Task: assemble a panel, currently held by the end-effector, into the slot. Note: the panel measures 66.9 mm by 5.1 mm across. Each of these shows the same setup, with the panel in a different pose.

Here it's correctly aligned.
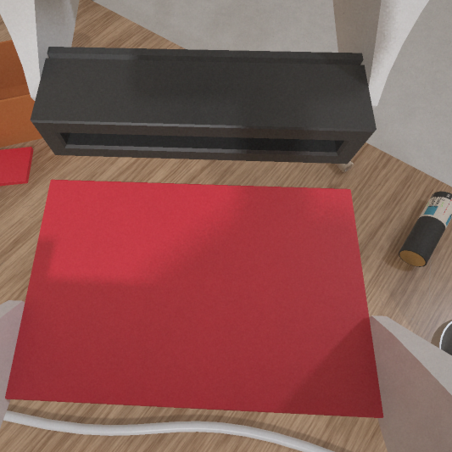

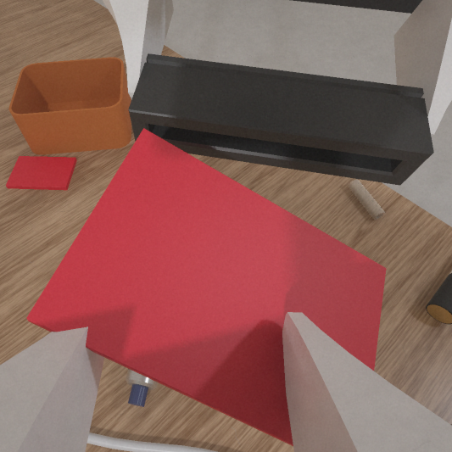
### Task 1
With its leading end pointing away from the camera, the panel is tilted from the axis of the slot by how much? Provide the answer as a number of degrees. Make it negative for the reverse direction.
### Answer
4
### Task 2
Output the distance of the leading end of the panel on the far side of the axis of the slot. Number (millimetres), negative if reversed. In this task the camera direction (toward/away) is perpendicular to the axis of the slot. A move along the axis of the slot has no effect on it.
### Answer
-3.8
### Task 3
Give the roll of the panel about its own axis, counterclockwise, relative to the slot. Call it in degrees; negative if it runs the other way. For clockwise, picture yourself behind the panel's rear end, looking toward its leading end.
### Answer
-20
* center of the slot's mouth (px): (269, 149)
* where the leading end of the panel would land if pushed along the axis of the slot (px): (272, 140)
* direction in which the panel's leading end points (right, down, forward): [0.37, -0.80, 0.47]
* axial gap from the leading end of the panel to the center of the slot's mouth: 19.6 mm

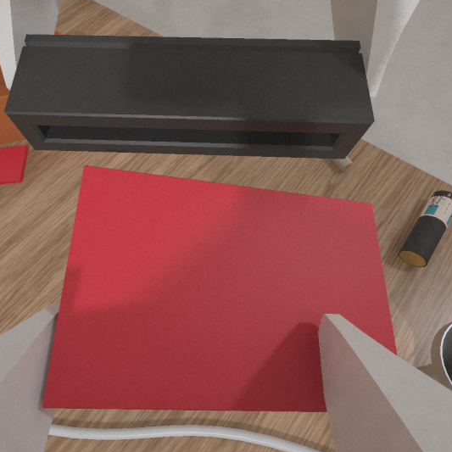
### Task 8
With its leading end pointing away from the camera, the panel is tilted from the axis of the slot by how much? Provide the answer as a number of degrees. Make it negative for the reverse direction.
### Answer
0
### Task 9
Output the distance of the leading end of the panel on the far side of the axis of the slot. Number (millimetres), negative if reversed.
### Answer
5.5
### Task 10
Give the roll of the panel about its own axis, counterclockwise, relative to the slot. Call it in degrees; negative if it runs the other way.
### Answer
-13
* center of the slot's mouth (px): (187, 138)
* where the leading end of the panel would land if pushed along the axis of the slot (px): (234, 151)
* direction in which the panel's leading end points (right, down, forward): [0.04, -0.93, 0.38]
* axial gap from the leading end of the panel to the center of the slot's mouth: 10.2 mm

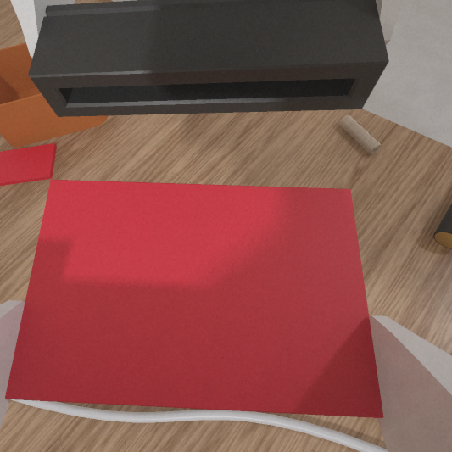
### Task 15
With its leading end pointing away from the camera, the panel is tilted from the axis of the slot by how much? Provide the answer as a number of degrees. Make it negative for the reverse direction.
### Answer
0
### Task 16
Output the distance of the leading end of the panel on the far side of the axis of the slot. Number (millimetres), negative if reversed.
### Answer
7.2
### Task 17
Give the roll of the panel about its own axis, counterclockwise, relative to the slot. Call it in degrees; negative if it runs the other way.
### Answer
-5
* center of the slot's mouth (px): (201, 94)
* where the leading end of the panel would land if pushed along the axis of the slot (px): (201, 113)
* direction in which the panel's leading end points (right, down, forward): [0.04, -0.93, 0.38]
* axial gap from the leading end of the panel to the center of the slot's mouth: 20.9 mm

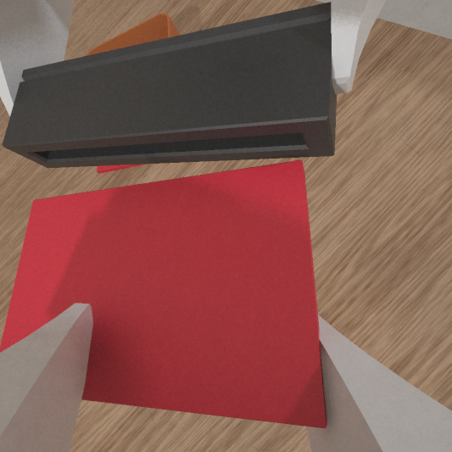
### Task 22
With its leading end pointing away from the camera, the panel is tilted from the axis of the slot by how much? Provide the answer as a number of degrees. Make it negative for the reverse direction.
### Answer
9
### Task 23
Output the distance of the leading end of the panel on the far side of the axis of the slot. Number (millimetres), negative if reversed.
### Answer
3.9
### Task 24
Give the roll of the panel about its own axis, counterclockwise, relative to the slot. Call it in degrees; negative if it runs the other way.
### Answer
-2
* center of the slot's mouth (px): (146, 151)
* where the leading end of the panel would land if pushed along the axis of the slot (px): (156, 159)
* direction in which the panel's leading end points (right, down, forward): [0.04, -0.93, 0.38]
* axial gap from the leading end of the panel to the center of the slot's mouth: 6.9 mm

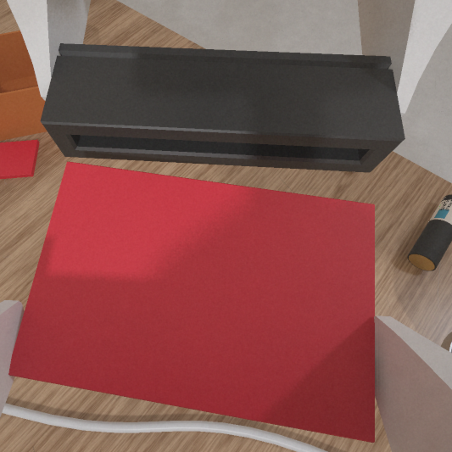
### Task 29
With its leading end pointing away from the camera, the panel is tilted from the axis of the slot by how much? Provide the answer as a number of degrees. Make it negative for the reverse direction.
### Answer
-3
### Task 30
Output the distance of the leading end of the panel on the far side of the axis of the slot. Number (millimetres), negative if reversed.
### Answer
0.3
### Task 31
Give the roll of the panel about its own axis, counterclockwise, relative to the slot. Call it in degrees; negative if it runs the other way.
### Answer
0
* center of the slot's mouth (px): (216, 149)
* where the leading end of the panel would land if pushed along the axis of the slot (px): (217, 150)
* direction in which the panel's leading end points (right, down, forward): [0.16, -0.94, 0.29]
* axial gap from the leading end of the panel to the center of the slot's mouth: 9.0 mm

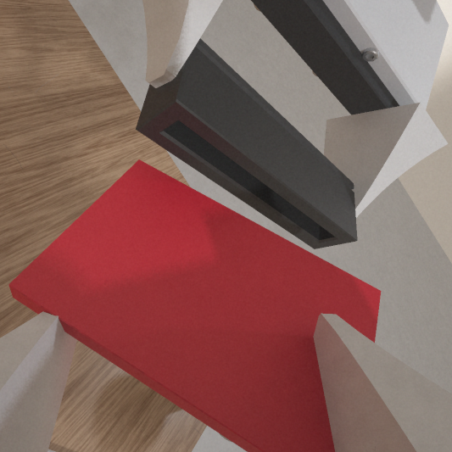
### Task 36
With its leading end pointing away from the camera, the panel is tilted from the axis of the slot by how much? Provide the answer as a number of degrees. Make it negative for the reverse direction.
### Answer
19
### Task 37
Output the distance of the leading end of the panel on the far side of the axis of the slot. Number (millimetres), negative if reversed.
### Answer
-4.0
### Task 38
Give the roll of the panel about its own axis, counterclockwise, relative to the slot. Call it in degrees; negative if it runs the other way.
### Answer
33
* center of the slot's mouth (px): (262, 194)
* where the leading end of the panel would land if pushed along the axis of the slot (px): (253, 185)
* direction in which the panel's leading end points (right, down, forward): [0.45, -0.61, 0.65]
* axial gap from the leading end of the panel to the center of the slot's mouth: 12.4 mm

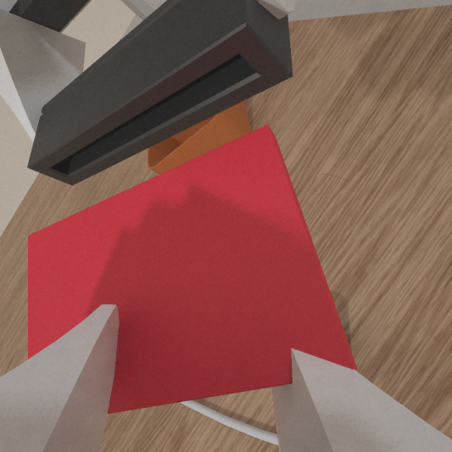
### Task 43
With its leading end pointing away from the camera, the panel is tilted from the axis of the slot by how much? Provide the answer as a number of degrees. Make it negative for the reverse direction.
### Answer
5
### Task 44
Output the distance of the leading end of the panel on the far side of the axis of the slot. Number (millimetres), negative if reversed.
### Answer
2.5
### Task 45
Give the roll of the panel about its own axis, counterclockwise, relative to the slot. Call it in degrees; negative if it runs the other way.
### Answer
-13
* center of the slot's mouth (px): (129, 133)
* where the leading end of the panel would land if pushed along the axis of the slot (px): (141, 141)
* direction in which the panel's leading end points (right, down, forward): [-0.19, -0.89, 0.41]
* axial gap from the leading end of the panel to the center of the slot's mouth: 13.8 mm
